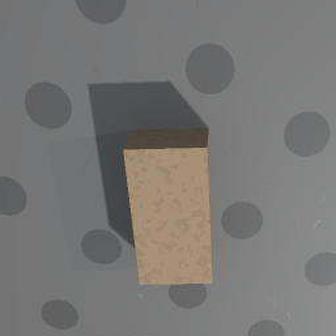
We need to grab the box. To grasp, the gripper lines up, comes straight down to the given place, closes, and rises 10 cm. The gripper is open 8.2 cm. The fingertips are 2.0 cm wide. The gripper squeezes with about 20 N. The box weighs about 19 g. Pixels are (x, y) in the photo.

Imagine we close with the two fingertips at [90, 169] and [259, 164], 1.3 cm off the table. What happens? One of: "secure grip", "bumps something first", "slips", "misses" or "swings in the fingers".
secure grip
